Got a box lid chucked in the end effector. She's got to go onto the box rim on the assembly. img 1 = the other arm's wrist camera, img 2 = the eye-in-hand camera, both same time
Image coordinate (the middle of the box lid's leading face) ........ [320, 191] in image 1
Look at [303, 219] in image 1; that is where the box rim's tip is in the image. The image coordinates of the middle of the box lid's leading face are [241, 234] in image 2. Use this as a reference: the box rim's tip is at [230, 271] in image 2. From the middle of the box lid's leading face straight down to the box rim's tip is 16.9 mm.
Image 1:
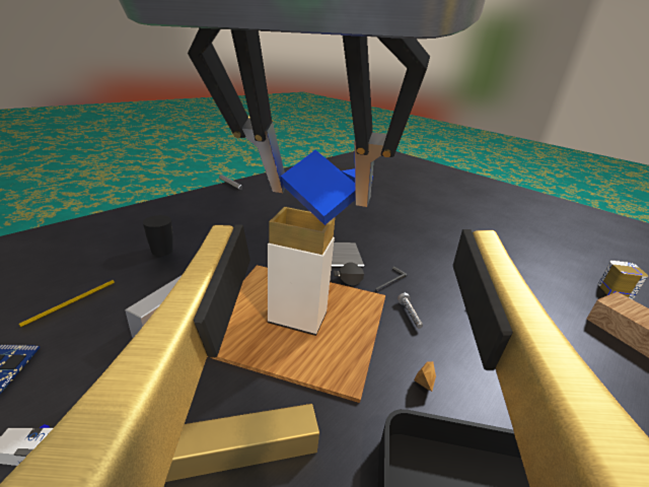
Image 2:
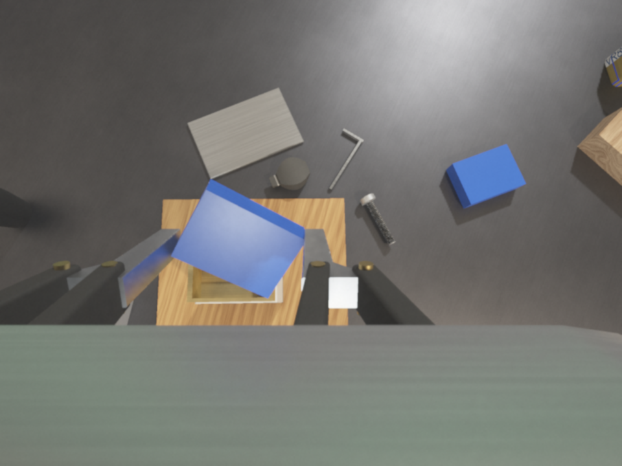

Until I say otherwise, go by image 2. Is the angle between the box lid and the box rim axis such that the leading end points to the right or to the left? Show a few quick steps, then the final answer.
Leading end at [241, 234]
10 mm back along its center line: [239, 244]
If it were straight, that would be at [237, 229]
The difference has a component of 1.7 px to the right
At about 2.39 px/mm, that's 1.7 / 2.39 = 0.7 mm
Its back end leans asin(0.7 / 10) = 4° that way, so its leading end points to the left
Answer: left
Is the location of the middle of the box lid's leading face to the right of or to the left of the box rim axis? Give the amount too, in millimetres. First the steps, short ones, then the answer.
Leading end at [241, 234], box rim at [230, 271]
Gap along the axis ≈ 16.9 mm
Pushed straight on, it lands at [246, 240]
Its miss has a component of 14.8 px to the right
Scale that way ≈ 2.08 px/mm
Offset = 14.8 / 2.08 = 7.1 mm
Answer: right, 7.1 mm
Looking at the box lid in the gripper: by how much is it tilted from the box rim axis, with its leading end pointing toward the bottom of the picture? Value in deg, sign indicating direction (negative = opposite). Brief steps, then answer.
Leading end at [241, 234]
10 mm back along its center line: [239, 244]
If it were straight, that would be at [237, 229]
The difference has a component of 13.8 px toward the bottom of the picture
At about 2.34 px/mm, that's 13.8 / 2.34 = 5.9 mm
Its back end leans asin(5.9 / 10) = 36° that way, so its leading end points toward the top of the picture
Answer: -36
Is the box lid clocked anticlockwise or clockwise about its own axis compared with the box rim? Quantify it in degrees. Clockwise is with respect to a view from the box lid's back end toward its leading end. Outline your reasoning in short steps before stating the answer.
Across its leading end, its midline runs from [193, 211] to [285, 255]
Matched to the box rim, that would run from [189, 235] to [292, 233]
So it's rolled about 30° clockwise
Answer: clockwise, 30°
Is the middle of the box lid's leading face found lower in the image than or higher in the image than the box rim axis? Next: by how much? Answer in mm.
higher, 15.3 mm
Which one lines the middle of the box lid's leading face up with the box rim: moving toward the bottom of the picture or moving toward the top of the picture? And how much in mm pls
down, 15.3 mm
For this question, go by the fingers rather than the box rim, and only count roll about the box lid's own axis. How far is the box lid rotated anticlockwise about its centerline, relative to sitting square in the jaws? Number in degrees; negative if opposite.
-32
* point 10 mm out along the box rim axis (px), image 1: [303, 206]
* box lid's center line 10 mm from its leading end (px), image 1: [319, 184]
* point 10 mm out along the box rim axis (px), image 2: [226, 269]
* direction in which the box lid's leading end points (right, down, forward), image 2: [-0.10, -0.44, 0.89]
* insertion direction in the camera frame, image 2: [-0.03, 0.17, 0.98]
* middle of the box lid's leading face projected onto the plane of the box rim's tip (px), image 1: [318, 213]
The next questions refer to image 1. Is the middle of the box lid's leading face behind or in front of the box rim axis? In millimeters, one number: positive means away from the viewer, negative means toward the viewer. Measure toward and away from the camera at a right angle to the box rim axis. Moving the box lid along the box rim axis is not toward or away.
12.5
